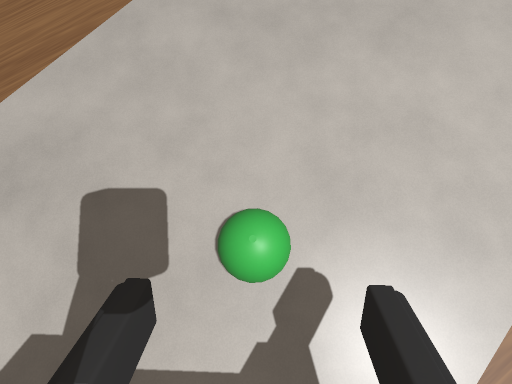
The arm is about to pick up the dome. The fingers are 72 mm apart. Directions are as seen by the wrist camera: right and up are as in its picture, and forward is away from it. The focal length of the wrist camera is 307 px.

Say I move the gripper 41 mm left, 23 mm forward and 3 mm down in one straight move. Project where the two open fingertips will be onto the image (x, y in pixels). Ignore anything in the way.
(75, 287) and (244, 292)

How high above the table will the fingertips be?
19 mm

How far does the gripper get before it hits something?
All the way

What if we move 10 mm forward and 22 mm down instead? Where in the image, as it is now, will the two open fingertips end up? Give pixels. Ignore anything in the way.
(163, 350) and (353, 357)
